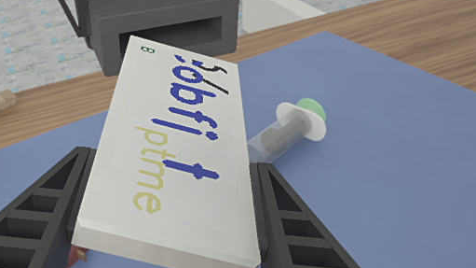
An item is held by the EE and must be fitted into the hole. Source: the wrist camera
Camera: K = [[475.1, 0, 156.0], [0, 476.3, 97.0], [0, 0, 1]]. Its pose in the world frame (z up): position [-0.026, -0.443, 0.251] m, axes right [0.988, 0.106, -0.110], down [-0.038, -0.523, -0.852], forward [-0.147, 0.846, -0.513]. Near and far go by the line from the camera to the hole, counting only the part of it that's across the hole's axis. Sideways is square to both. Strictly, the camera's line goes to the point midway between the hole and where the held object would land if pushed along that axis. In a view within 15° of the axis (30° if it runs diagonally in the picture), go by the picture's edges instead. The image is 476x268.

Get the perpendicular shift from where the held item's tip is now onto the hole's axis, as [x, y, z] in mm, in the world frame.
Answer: [1.2, 0.5, 1.1]
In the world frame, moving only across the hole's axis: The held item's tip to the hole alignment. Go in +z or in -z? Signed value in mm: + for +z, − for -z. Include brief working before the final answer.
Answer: Move right ≈ 1.7 mm, along [0.82, 0.32, 0.48]
Move away from the camera ≈ -0.3 mm, along [0.42, 0.23, -0.88]
z: 1.7 × 0.48 + -0.3 × -0.88 = 1.1 mm
=> 1.1
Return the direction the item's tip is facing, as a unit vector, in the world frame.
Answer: [-0.02, 1.00, 0.03]
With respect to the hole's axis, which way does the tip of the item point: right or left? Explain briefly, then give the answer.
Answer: Tip at (181, 58)
50 mm back along its center line: (171, 180)
If it were straight, that would be at (265, 171)
The difference has a component of 78.9 px left
At about 5.02 px/mm, that's 78.9 / 5.02 = 15.7 mm
Its tail end leans asin(15.7 / 50) = 18° that way, so its tip points right
=> Right
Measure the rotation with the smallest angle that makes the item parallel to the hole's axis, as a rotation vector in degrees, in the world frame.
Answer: [2, -1, 22]
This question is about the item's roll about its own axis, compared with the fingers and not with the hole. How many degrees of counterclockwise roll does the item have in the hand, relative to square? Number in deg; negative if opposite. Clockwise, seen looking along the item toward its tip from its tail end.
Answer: -12
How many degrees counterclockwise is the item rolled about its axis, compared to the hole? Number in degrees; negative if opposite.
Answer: -17
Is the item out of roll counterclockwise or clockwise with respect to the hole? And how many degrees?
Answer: Clockwise, 17°
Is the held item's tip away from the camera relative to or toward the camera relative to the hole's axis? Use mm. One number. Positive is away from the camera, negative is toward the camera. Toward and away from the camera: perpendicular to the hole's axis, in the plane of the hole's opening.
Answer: 0.3
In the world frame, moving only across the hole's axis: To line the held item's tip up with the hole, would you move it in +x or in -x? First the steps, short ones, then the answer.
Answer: Move right ≈ 1.7 mm, along [0.82, 0.32, 0.48]
Move away from the camera ≈ -0.3 mm, along [0.42, 0.23, -0.88]
x: 1.7 × 0.82 + -0.3 × 0.42 = 1.3 mm
=> +x
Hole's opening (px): (172, 37)
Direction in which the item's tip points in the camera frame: [0.08, -0.55, 0.83]
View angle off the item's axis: 29°
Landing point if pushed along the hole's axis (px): (168, 41)
